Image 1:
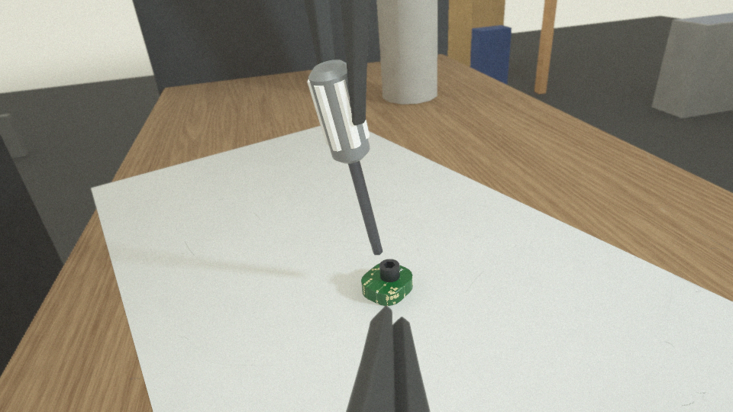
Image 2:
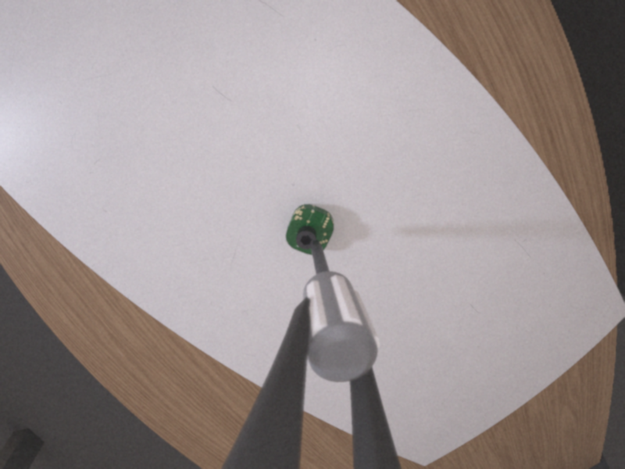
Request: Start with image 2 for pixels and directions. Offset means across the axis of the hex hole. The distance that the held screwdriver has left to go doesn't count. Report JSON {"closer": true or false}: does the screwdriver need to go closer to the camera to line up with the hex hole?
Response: {"closer": false}
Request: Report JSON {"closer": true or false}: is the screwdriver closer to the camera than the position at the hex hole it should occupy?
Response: {"closer": true}
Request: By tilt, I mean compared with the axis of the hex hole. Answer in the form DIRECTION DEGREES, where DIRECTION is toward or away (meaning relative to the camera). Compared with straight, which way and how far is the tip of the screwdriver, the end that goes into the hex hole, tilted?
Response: away 10
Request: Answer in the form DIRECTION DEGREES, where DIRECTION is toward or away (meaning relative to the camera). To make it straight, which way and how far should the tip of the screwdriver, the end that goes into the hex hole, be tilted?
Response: toward 10
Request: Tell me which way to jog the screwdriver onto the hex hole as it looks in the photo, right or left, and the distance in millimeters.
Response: Left, 6.1 millimeters
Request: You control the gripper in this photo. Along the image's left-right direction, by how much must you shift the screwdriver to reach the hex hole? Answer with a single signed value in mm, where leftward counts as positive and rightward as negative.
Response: +6.1 mm
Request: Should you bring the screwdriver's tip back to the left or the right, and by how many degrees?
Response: The right, 5°
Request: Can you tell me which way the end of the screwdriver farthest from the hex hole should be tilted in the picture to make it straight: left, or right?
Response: Left
